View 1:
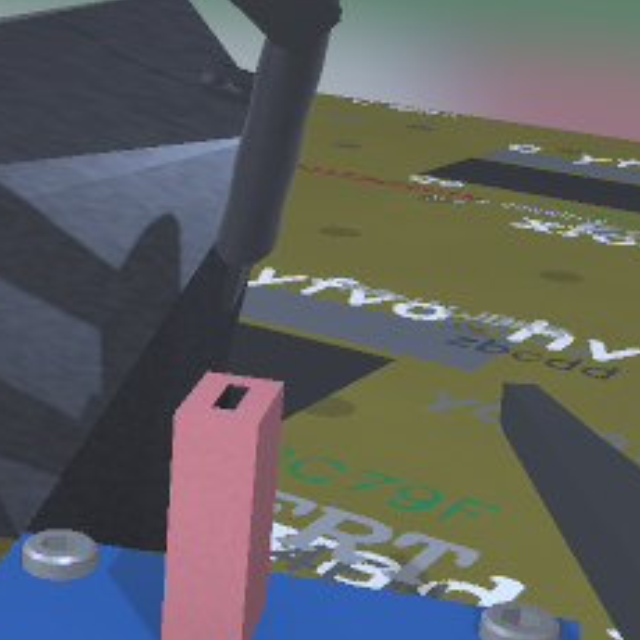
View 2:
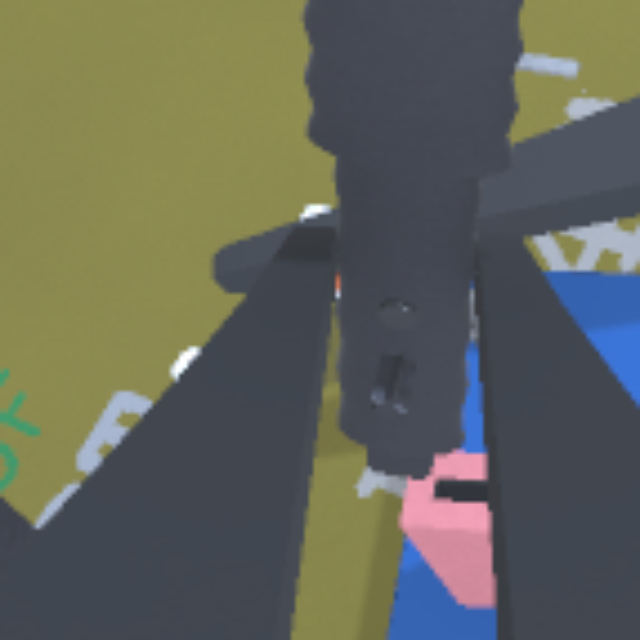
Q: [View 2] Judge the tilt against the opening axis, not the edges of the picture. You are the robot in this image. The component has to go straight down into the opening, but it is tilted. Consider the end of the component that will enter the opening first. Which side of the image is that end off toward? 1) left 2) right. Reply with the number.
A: 1
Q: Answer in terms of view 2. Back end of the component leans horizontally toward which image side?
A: Right
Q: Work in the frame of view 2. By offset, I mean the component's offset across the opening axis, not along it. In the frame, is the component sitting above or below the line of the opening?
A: Below
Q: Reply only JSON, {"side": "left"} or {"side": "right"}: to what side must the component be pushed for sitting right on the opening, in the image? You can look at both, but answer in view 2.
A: {"side": "right"}
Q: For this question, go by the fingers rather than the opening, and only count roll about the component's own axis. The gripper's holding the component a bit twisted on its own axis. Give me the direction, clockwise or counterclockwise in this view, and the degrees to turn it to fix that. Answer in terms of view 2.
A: Counterclockwise, 10°
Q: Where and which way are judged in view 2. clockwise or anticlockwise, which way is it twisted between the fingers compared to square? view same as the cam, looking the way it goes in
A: clockwise
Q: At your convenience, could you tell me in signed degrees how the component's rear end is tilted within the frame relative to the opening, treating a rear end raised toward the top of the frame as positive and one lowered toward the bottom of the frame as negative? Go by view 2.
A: +9°
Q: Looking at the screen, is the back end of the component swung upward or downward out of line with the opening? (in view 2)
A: upward
